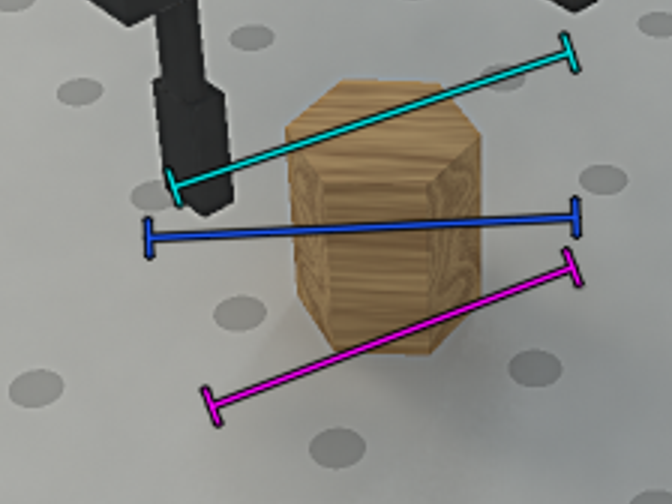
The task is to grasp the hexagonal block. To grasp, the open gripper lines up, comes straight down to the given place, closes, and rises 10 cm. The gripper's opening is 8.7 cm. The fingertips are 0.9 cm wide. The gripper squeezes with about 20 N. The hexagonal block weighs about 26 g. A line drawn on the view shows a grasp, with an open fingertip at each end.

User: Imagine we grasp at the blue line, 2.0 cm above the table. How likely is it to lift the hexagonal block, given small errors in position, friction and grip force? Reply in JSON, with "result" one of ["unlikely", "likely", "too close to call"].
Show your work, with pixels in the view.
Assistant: Open fingertips: (148, 237) and (575, 217)
Way in: clear.
The fingers overlap it by 2.5 cm from their tips.
Width at the pads: 3.7 cm
Once gripped, the pads press on it head-on.
Weight: about 26 g
Center of mass: (386, 217), 0.1 cm horizontally from the middle of where it's gripped
The pads can hold that.
Answer: {"result": "likely"}
